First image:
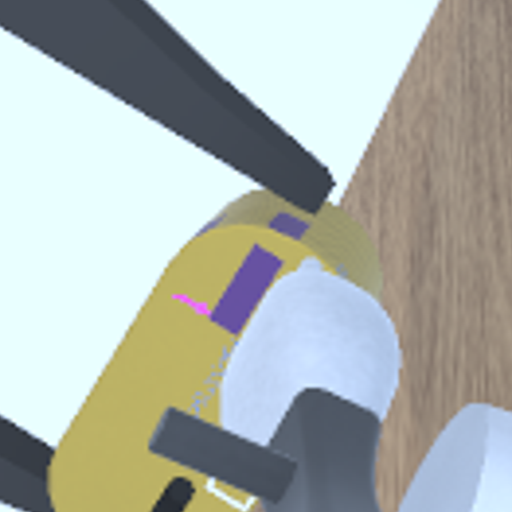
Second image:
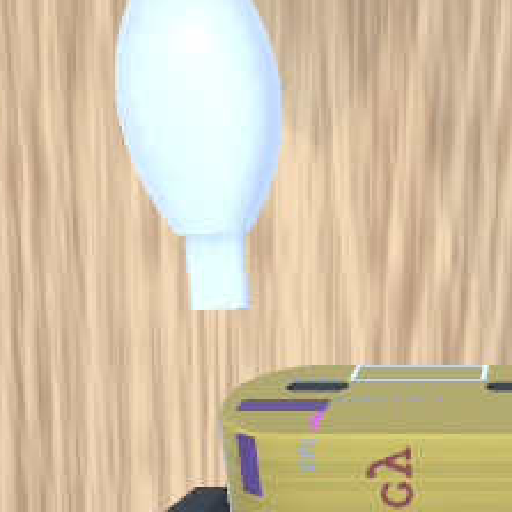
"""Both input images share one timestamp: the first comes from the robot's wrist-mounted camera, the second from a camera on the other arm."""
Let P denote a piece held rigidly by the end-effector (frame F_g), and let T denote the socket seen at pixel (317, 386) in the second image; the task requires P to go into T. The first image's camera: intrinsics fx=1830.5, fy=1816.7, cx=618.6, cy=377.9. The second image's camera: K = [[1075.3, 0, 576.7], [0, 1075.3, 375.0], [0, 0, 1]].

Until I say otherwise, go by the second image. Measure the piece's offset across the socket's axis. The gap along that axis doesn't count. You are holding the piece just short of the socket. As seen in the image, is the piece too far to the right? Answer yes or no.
No
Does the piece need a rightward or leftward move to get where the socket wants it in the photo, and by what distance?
Rightward, 8.4 mm
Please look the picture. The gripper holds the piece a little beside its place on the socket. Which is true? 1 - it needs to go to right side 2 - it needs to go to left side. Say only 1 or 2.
1
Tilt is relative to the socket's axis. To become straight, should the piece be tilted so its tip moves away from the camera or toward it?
It should be tilted so its tip moves away from the camera.
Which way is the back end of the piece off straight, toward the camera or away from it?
Away from the camera, by 14°.
